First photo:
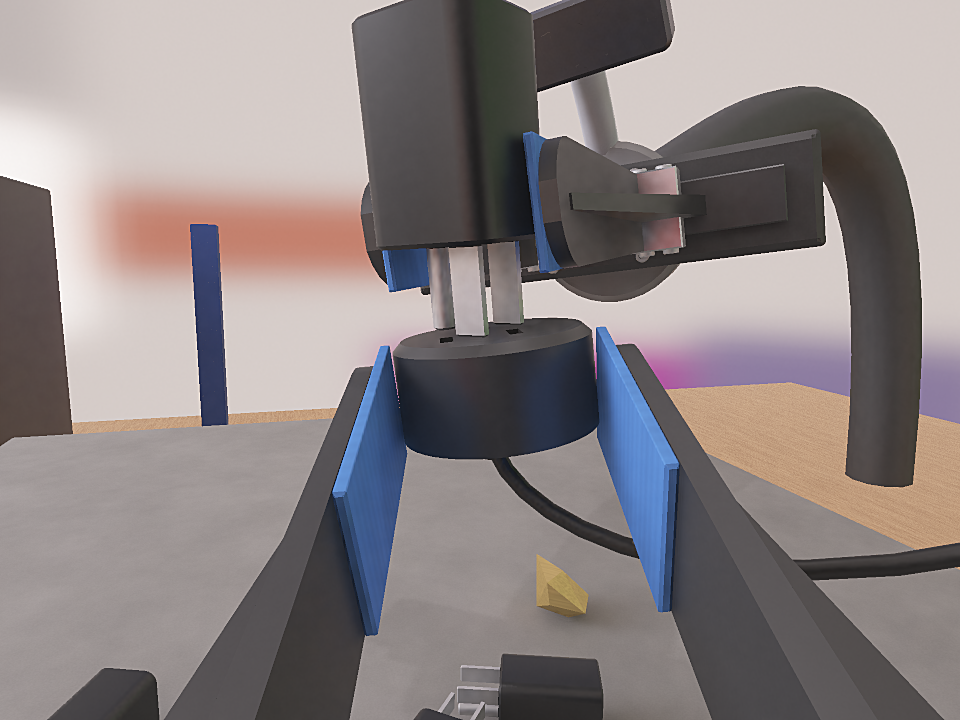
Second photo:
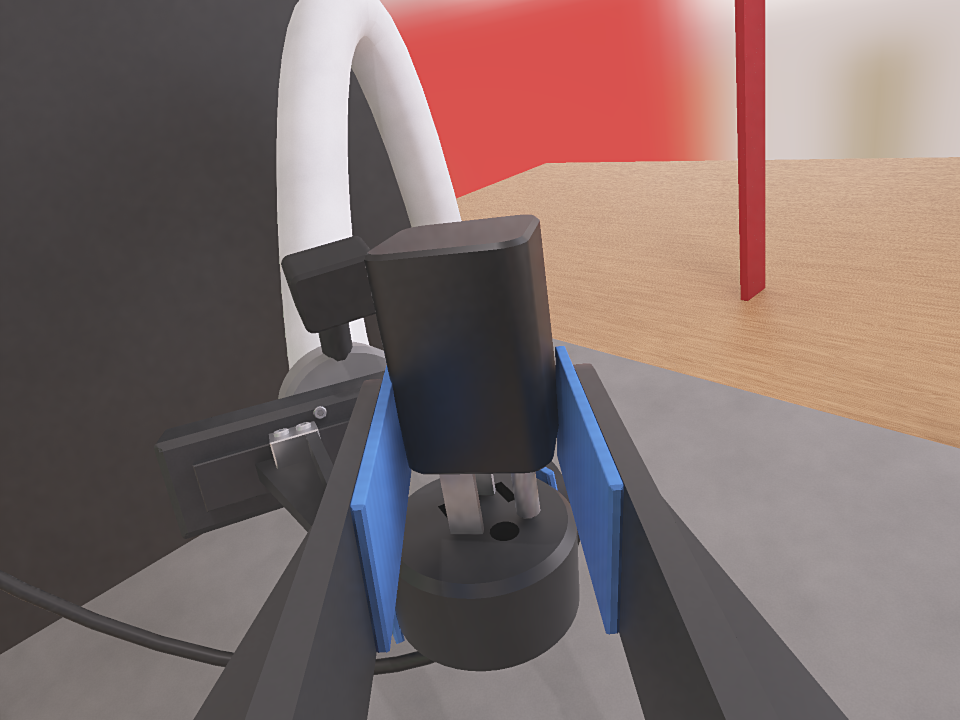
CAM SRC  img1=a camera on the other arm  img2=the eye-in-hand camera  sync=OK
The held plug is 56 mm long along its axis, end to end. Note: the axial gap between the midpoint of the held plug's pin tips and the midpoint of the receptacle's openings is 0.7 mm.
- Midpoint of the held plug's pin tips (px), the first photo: [469, 329]
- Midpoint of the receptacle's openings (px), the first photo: [478, 332]
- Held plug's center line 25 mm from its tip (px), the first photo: [458, 197]
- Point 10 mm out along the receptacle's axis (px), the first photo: [472, 281]
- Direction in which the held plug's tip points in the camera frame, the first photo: [0.08, 0.97, 0.21]
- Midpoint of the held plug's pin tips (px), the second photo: [499, 512]
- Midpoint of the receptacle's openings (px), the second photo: [489, 515]
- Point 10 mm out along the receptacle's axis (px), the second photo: [485, 473]
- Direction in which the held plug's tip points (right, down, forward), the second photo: [0.14, 0.92, 0.37]
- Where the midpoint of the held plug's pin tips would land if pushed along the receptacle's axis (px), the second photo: [499, 515]
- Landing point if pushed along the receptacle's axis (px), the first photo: [470, 332]
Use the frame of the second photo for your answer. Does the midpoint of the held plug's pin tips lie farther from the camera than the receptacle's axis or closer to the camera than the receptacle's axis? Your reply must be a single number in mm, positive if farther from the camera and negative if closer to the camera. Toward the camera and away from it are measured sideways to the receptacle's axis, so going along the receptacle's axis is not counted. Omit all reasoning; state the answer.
-0.4
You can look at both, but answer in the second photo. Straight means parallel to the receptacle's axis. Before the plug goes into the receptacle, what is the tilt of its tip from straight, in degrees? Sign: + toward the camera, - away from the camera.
+2°
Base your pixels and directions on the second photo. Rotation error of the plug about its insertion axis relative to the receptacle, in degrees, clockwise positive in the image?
-51
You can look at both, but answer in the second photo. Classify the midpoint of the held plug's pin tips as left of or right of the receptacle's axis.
Right
